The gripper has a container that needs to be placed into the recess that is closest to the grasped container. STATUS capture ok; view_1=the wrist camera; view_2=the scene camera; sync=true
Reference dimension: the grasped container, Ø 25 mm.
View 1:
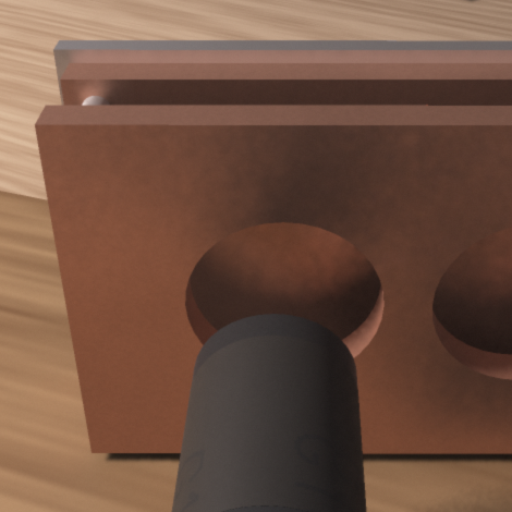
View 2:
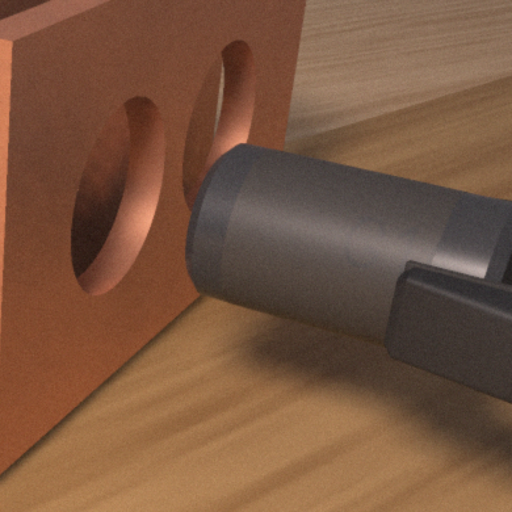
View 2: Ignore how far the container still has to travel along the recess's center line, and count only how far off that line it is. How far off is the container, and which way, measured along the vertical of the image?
0.6 mm toward the top
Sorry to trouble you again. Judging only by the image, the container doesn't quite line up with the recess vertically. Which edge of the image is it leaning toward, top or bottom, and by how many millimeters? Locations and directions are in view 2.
Top, 0.6 mm
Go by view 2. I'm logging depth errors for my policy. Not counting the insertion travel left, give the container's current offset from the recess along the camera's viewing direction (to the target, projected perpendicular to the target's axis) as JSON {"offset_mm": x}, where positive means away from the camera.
{"offset_mm": -1.3}
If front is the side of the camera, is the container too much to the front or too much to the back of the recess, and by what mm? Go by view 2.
Too much to the front, 1.3 mm.
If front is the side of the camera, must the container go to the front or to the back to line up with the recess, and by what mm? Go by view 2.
To the back, 1.3 mm.
